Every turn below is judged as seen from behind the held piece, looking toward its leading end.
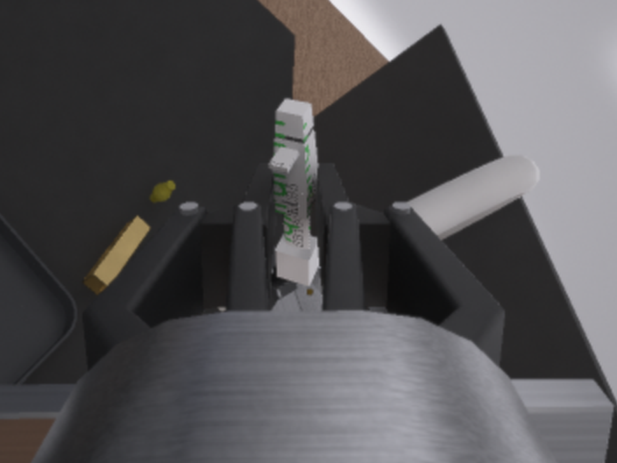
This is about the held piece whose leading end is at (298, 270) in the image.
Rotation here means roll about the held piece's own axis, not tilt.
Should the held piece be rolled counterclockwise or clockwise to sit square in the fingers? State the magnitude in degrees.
counterclockwise, 21.6 deg
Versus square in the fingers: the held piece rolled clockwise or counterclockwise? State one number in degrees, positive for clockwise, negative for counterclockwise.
21.6
